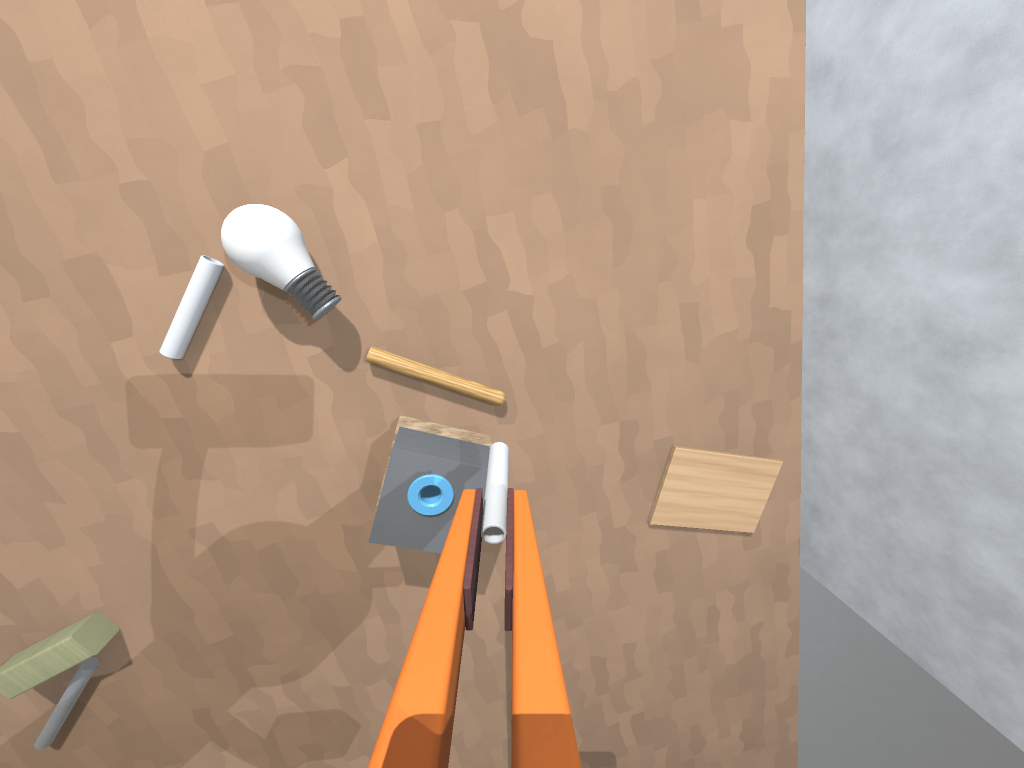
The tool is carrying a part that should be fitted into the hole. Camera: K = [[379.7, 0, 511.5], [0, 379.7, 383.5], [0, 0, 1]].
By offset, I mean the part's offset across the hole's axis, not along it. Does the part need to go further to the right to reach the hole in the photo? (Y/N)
N
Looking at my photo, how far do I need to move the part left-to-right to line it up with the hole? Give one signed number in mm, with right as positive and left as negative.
-33.3 mm
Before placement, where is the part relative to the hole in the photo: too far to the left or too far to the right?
It's too far to the right.
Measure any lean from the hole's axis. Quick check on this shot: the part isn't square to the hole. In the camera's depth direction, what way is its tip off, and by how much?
Toward the camera, 8°
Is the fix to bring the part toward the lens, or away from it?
Away from the lens, 23.7 mm.
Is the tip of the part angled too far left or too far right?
Too far right
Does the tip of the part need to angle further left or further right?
Further left
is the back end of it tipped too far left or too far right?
left
